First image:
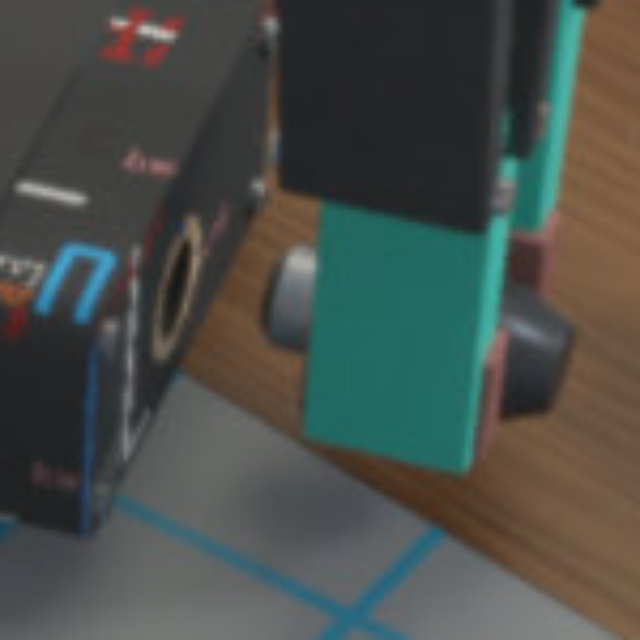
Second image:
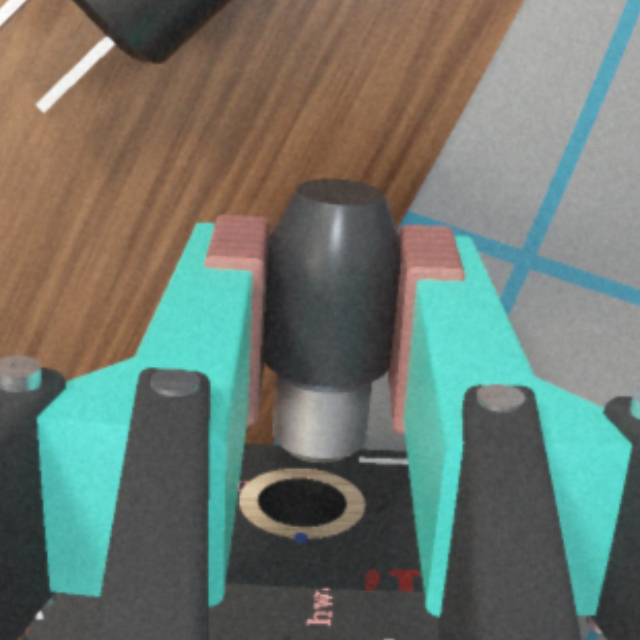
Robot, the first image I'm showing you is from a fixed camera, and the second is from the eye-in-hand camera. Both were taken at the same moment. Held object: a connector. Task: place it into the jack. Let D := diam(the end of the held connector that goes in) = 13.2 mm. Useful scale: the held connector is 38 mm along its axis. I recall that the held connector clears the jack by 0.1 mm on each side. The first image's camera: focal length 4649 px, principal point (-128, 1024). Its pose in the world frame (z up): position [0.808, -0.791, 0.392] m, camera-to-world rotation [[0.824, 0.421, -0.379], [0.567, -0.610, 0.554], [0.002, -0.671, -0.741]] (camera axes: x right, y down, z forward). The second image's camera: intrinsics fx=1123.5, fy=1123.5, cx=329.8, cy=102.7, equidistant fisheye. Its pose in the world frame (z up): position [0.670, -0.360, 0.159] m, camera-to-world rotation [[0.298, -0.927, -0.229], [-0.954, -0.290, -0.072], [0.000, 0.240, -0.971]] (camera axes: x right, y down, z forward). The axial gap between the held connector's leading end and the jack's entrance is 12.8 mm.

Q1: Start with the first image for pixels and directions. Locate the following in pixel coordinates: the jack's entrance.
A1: (176, 288)
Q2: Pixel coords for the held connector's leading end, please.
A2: (271, 292)
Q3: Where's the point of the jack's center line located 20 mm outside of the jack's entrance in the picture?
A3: (327, 324)
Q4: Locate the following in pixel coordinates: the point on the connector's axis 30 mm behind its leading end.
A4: (500, 353)
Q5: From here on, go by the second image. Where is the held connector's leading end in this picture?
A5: (318, 446)
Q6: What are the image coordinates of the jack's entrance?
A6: (302, 501)
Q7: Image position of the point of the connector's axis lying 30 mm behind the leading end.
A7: (335, 248)
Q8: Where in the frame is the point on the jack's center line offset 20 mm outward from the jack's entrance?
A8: (308, 386)
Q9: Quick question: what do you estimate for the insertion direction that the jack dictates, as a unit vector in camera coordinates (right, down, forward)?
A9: [-0.06, 0.97, 0.24]
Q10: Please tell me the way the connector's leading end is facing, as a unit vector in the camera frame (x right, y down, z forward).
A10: [-0.08, 0.97, 0.22]
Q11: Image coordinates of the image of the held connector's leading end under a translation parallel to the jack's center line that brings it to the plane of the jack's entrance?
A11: (313, 519)
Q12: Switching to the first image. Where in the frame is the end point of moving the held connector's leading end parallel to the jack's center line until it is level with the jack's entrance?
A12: (173, 269)
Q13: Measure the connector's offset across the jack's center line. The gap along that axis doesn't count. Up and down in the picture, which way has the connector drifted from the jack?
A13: Up
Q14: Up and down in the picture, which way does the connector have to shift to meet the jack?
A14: Down
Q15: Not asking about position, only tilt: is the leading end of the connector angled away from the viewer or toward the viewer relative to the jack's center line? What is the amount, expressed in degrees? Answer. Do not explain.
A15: Away, 0.3 degrees
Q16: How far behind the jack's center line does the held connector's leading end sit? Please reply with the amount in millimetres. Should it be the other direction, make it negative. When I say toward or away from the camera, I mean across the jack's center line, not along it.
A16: -4
